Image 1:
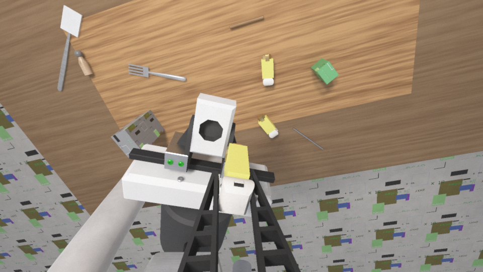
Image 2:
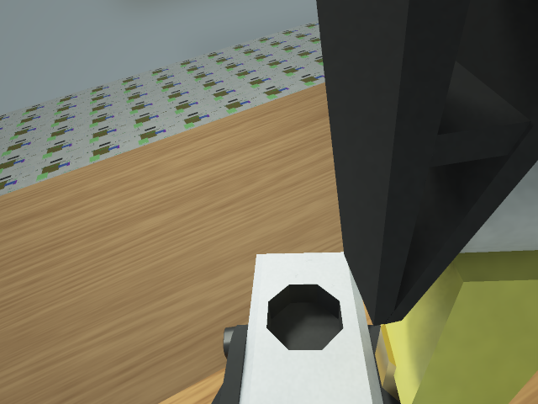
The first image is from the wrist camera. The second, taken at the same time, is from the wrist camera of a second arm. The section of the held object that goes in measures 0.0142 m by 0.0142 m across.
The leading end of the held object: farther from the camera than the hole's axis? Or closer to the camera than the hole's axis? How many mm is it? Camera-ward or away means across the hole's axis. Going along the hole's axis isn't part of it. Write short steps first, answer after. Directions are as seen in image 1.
Image 1: tip at [235, 151], hole at [210, 130]
Image 2: tip at [417, 372], hole at [304, 314]
Let g be the gap along the axis, d the offset away from image 1's camera, and s the offset to the right in image 1
s ≈ 19.1 mm
In image 1 it looks 10.5 mm out along the axis: 0.44 g + 0.89 d - 0.13 s = 10.5
In image 2 it looks -10.4 mm out along the axis: 0.55 g - 0.83 d + 0.07 s = -10.4
Solving: g = 0.4 mm, d = 14.4 mm
Answer: Farther, 14.4 mm
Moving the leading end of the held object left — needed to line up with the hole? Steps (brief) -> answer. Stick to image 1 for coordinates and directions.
Tip at [235, 151], hole at [210, 130]
Gap along the axis ≈ 0.4 mm
Pushed straight in, it lands at [235, 151]
Its miss has a component of 26.6 px right
Scale that way ≈ 1.39 px/mm
Offset = 26.6 / 1.39 = 19.1 mm
Answer: Yes
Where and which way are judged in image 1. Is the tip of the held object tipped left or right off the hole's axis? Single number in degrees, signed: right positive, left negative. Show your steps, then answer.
Tip at [235, 151]
50 mm back along its center line: [235, 200]
If it were straight, that would be at [235, 200]
The difference has a component of 0.6 px left
At about 1.9 px/mm, that's 0.6 / 1.9 = 0.3 mm
Its tail end leans asin(0.3 / 50) = 0° that way
Answer: 0
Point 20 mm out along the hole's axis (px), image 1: [207, 144]
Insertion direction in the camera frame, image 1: [-0.03, -0.45, 0.89]
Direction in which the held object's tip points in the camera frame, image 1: [-0.02, -0.45, 0.89]
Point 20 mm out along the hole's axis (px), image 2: [301, 251]
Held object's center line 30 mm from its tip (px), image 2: [460, 263]
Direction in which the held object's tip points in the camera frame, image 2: [0.10, 0.78, 0.61]
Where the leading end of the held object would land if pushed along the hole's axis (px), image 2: [417, 373]
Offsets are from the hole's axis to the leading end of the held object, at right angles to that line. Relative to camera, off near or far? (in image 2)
Near
